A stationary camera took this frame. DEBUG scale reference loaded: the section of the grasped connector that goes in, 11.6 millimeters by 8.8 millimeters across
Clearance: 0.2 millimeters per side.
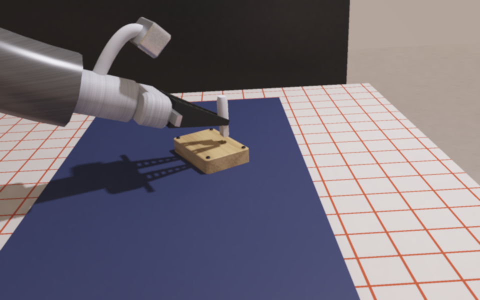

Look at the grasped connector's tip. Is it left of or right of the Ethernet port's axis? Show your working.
Bottom at (224, 135), Ethernet port at (222, 142)
Gap along the axis ≈ 9.5 mm
Pushed straight in, it lands at (224, 142)
Its miss has a component of 2.5 px right
Scale that way ≈ 0.81 px/mm
Offset = 2.5 / 0.81 = 3.1 mm
=> Right
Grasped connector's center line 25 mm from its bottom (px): (222, 116)
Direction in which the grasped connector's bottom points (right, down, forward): [0.04, 0.92, 0.39]
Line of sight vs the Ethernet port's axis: 68 deg
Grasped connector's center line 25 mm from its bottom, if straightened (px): (222, 116)
